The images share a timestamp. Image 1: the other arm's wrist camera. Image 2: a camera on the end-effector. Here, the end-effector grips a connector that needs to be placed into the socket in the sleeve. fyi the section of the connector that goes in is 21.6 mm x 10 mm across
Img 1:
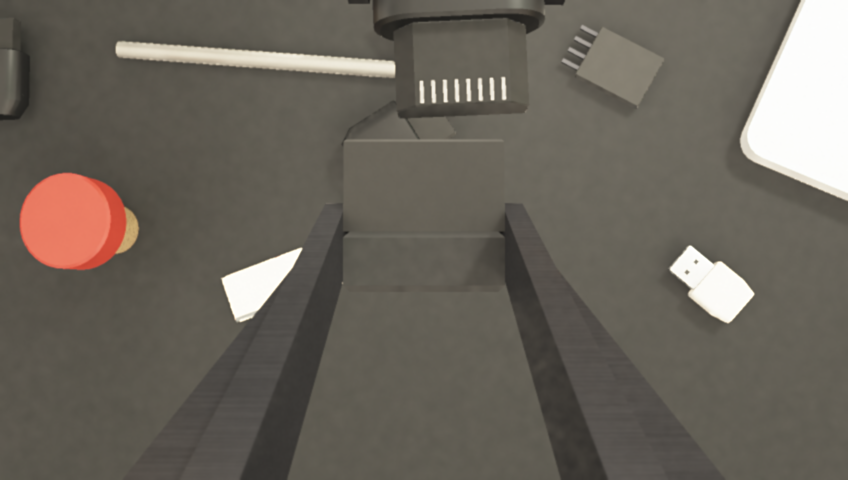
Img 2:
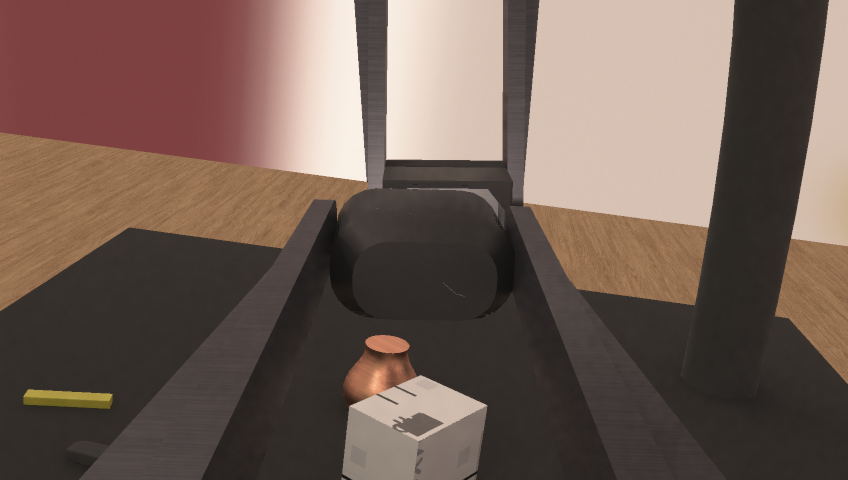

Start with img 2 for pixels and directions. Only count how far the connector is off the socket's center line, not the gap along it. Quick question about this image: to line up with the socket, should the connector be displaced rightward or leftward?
It should be displaced rightward.

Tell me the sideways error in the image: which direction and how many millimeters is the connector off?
Left, 6.3 mm

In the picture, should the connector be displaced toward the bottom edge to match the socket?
Yes

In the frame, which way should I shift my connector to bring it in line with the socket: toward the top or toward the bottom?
bottom

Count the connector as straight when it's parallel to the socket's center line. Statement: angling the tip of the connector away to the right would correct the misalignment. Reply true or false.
true
